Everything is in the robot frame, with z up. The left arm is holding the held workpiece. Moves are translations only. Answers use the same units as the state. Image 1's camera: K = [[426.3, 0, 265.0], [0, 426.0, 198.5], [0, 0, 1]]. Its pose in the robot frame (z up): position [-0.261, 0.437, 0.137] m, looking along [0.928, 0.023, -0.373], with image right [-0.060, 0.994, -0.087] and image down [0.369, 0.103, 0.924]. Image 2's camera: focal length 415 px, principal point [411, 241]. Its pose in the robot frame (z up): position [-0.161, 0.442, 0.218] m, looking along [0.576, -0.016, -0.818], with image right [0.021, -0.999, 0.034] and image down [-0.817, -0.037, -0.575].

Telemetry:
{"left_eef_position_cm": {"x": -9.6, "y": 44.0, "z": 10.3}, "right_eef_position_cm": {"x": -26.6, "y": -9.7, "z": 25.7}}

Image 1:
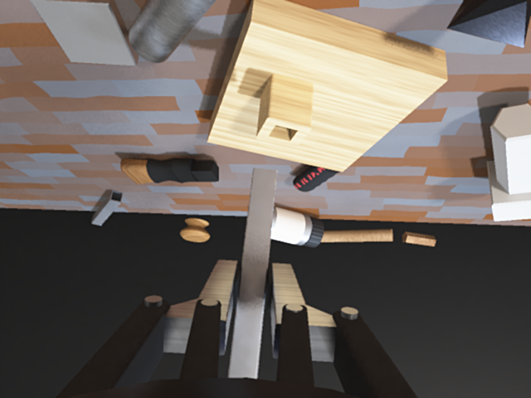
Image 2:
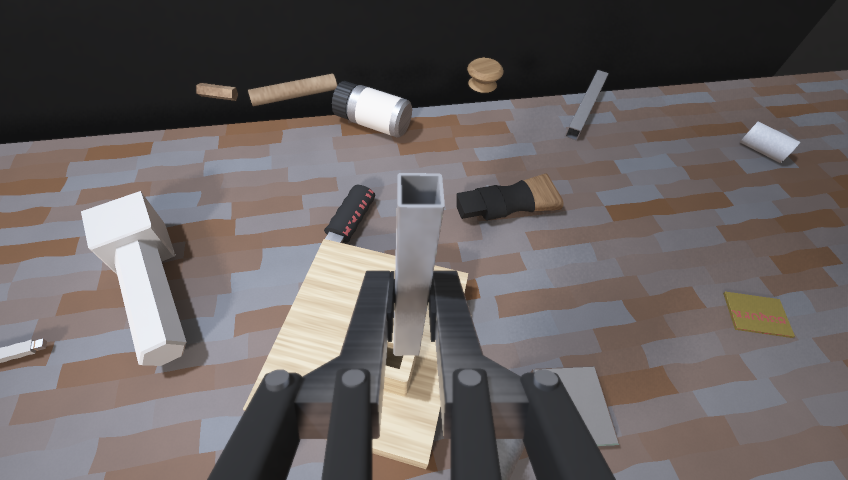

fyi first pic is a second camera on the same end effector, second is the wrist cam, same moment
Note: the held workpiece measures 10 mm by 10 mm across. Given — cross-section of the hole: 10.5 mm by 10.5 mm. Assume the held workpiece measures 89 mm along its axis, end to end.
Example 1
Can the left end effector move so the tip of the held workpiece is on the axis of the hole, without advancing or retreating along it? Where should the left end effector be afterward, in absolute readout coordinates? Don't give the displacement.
{"x": -9.3, "y": 44.6, "z": 10.3}
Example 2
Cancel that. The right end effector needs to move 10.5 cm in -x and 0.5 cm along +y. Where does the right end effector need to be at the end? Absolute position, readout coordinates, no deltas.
{"x": -37.1, "y": -9.2, "z": 25.7}
